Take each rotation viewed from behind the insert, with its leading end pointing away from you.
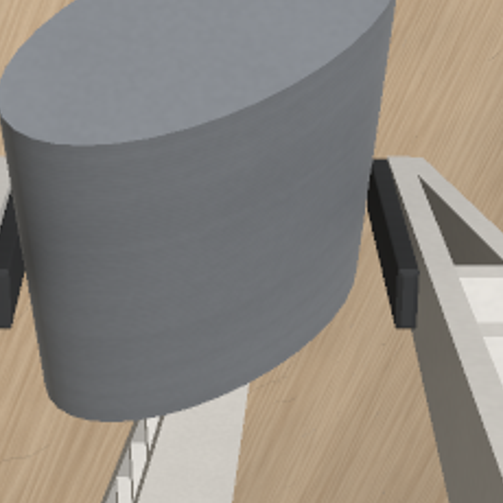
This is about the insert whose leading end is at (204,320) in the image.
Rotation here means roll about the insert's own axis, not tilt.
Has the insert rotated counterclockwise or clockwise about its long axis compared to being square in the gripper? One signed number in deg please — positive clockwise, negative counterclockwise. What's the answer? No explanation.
-30.1
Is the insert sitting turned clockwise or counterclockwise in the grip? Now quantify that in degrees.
30.1 degrees counterclockwise
